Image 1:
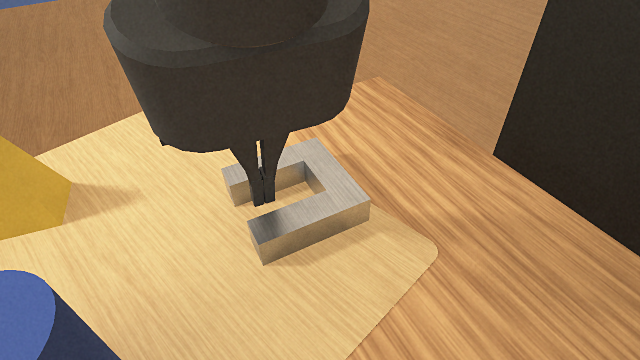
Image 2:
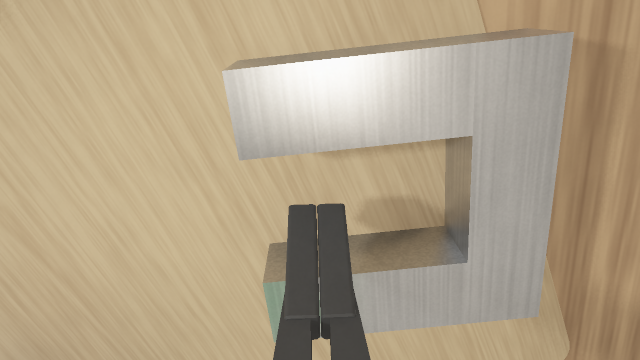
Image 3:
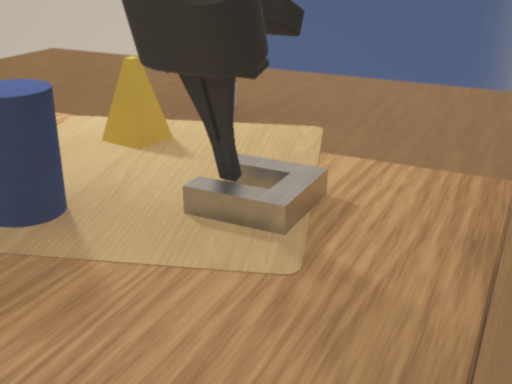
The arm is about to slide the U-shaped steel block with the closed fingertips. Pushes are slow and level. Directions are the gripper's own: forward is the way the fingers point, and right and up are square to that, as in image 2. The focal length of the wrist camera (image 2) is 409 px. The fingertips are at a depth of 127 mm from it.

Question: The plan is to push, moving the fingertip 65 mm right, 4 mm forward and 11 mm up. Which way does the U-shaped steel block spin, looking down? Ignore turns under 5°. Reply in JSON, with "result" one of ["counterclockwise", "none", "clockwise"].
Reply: {"result": "none"}
